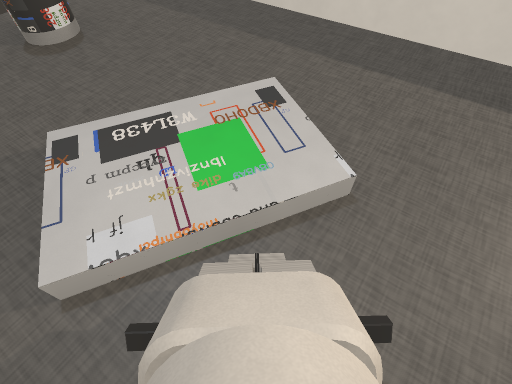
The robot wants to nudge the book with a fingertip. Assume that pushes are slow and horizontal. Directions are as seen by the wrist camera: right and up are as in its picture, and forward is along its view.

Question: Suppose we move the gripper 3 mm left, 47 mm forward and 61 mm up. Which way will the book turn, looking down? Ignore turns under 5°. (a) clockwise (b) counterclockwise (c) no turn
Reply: b

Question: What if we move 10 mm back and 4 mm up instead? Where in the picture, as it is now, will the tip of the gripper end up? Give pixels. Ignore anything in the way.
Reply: (257, 270)

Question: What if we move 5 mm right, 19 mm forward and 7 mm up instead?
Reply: (265, 253)
